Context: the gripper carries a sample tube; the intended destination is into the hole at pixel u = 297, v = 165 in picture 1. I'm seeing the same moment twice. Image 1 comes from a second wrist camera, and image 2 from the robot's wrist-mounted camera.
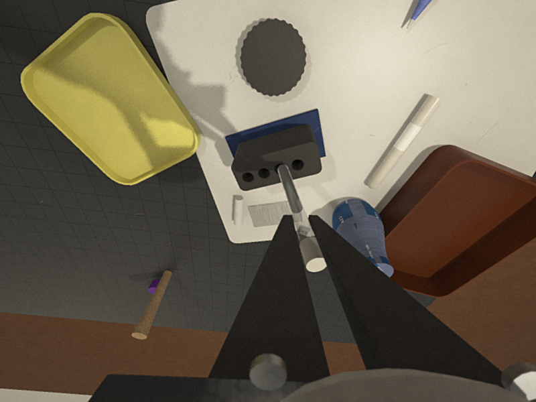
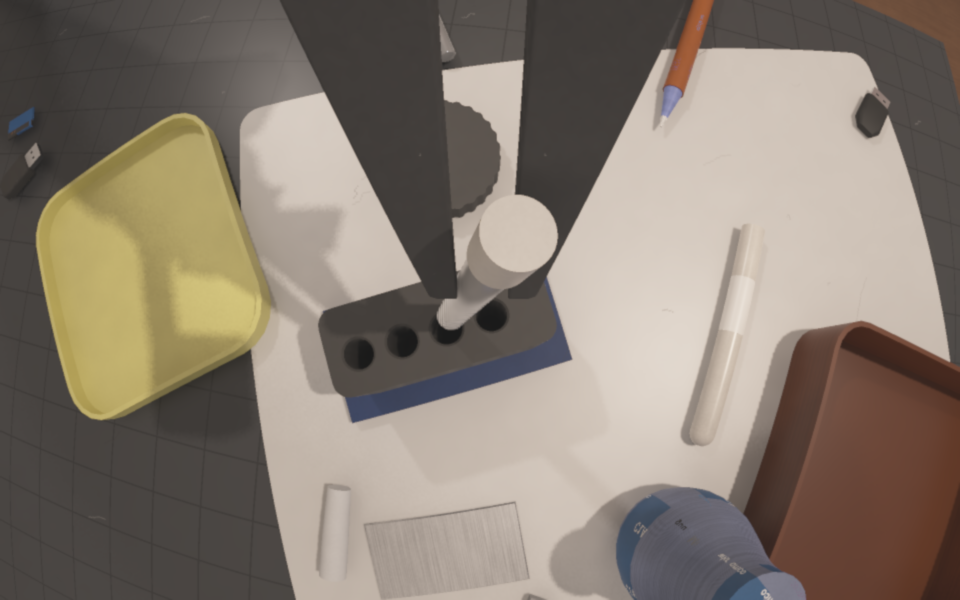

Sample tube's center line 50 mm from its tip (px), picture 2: (470, 292)
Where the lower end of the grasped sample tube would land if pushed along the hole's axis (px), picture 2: (451, 317)
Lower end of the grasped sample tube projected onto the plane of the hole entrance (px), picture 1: (282, 165)
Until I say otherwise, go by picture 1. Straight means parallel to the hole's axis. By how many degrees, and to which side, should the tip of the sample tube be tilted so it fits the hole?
8° to the right
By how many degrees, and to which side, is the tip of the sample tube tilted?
8° to the left
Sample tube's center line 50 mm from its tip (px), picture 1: (294, 202)
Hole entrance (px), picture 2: (491, 315)
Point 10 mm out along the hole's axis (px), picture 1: (298, 170)
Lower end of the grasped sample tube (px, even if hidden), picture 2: (451, 315)
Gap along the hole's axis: 5.5 mm
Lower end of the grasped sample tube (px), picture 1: (282, 168)
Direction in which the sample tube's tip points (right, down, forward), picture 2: [-0.15, 0.15, 0.98]
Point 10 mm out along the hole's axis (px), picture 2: (491, 311)
